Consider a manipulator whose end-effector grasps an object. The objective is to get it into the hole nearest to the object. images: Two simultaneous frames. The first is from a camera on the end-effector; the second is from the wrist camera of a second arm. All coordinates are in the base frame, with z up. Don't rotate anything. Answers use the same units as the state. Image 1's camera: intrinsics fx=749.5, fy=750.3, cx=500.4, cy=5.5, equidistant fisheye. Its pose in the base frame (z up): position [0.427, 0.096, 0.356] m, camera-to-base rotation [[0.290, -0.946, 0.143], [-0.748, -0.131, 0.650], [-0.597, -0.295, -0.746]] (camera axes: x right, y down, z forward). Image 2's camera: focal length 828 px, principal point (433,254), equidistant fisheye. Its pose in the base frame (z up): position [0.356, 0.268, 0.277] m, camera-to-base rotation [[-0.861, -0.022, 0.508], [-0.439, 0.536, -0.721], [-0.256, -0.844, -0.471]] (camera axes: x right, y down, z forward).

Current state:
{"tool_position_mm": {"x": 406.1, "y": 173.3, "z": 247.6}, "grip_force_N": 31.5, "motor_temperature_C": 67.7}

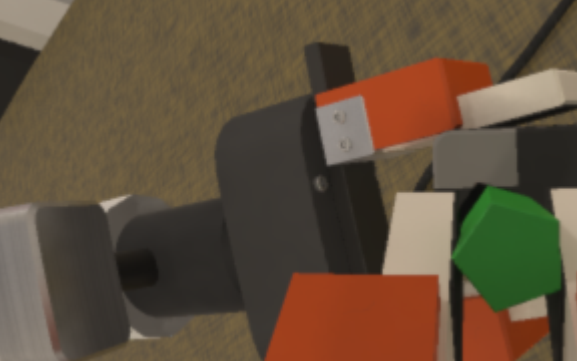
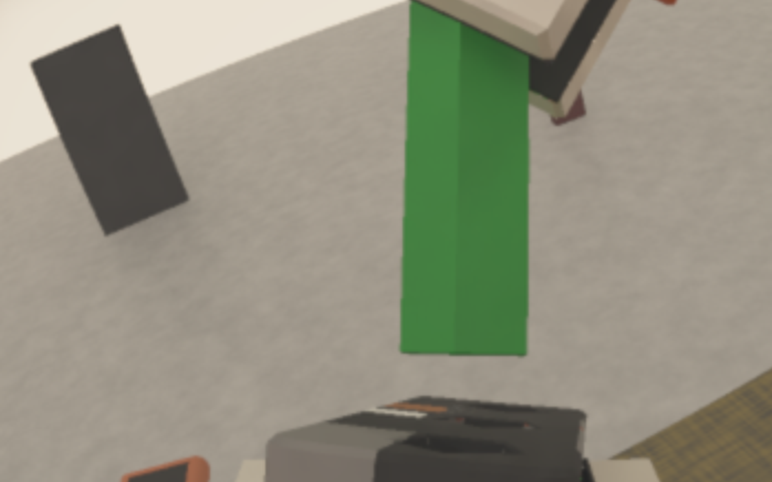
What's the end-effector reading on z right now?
247.6 mm

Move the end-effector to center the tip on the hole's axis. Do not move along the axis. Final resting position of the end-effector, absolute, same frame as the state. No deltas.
{"x": 405.1, "y": 175.0, "z": 249.0}

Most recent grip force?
31.5 N
